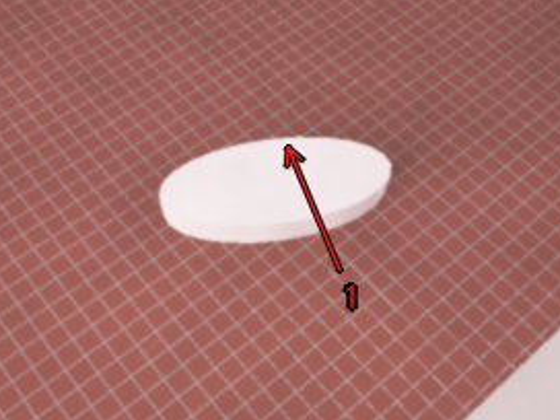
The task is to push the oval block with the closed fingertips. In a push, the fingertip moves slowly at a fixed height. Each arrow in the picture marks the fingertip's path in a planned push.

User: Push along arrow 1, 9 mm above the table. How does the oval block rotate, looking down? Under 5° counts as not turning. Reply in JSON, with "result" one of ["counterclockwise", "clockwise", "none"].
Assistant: {"result": "counterclockwise"}
